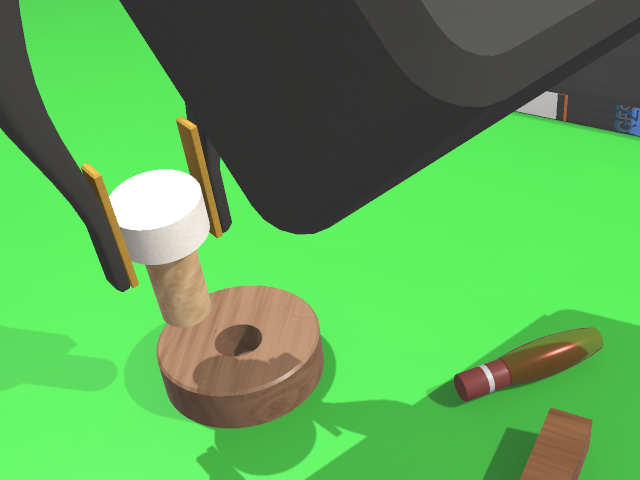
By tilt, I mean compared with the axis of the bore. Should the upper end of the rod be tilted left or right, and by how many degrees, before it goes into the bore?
Right, 2 degrees

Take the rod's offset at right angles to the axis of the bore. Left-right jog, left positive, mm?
-11.2 mm

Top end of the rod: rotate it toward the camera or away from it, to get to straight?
Away

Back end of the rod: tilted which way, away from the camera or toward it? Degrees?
Toward the camera, 6°

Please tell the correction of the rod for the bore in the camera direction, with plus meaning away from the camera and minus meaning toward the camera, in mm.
+6.2 mm

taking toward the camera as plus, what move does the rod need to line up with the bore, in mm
-6.2 mm

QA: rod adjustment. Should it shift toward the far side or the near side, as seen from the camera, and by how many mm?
Far side, 6.2 mm
